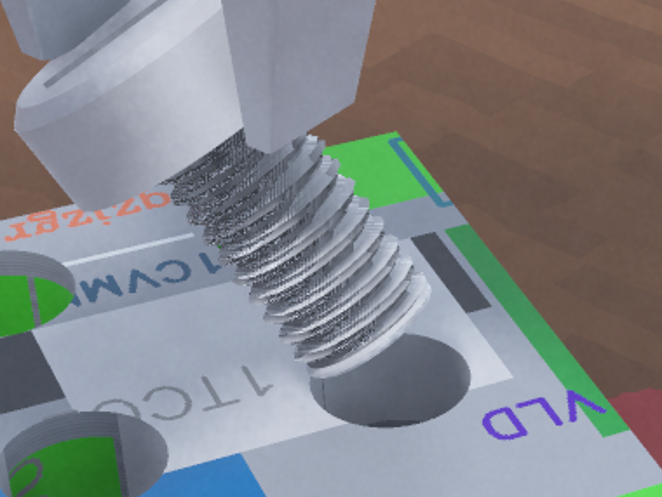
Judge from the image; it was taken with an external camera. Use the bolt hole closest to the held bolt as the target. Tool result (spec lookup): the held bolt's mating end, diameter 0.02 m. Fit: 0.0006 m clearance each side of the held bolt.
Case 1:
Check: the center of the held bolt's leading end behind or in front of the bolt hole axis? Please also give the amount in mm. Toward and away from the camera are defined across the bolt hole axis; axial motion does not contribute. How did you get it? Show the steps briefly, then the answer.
Tip at (371, 332), bolt hole at (390, 379)
Gap along the axis ≈ 10.5 mm
Pushed straight in, it lands at (376, 397)
Its miss has a component of 17.0 px toward the viewer
Scale that way ≈ 4.51 px/mm
Offset = 17.0 / 4.51 = 3.8 mm
Answer: in front, 3.8 mm
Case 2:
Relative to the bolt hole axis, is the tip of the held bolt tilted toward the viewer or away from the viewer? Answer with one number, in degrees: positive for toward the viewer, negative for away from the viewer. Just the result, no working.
+15
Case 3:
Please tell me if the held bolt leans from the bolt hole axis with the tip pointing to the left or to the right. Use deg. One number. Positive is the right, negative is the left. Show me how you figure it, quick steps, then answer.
Tip at (371, 332)
30 mm back along its center line: (229, 147)
If it were straight, that would be at (358, 131)
The difference has a component of 131.4 px to the left
At about 8.29 px/mm, that's 131.4 / 8.29 = 15.9 mm
Its tail end leans asin(15.9 / 30) = 32° that way, so its tip points to the right
Answer: +32
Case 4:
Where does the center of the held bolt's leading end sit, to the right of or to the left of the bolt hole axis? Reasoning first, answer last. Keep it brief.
Tip at (371, 332), bolt hole at (390, 379)
Gap along the axis ≈ 10.5 mm
Pushed straight in, it lands at (376, 397)
Its miss has a component of 15.4 px to the left
Scale that way ≈ 7.68 px/mm
Offset = 15.4 / 7.68 = 2.0 mm
Answer: left
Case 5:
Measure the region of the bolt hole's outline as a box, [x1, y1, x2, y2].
[309, 333, 471, 427]
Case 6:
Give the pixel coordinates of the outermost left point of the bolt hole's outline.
(309, 384)
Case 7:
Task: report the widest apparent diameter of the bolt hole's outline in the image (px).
161 px
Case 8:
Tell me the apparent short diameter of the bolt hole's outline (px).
94 px
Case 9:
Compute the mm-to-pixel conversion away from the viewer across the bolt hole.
4.5
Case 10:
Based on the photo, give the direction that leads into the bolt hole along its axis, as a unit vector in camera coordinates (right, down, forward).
[-0.05, 0.80, 0.60]
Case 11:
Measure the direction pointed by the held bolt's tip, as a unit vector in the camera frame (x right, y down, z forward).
[0.52, 0.75, 0.41]
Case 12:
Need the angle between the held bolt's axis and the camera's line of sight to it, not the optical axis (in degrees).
73°
